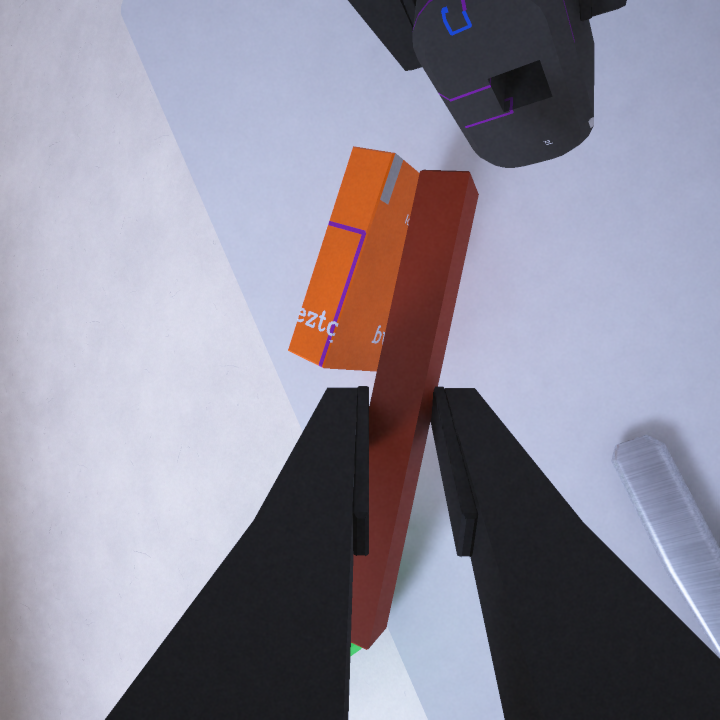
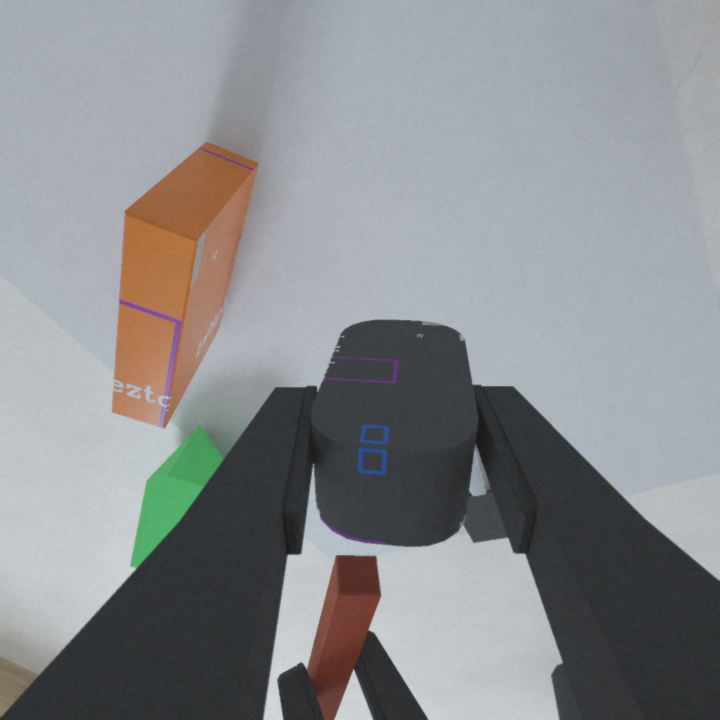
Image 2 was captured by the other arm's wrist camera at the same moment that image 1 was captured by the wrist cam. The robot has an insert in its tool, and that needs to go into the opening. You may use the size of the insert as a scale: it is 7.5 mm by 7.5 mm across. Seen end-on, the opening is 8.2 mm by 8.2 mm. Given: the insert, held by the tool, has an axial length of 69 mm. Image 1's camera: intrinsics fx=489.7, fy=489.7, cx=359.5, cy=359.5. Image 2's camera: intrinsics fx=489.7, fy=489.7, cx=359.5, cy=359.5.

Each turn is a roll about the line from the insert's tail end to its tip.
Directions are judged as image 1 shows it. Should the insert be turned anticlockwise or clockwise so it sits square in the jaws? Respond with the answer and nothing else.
Clockwise
